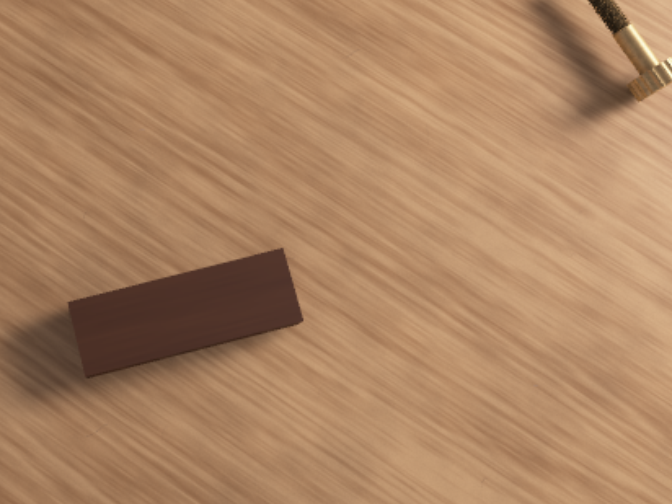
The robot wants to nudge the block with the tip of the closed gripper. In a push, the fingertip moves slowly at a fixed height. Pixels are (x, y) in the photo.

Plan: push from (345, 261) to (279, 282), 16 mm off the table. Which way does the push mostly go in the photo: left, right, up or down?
left

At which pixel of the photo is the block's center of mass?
(184, 313)

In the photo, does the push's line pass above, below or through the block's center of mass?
Through it

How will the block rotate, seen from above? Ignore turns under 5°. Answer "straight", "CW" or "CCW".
straight
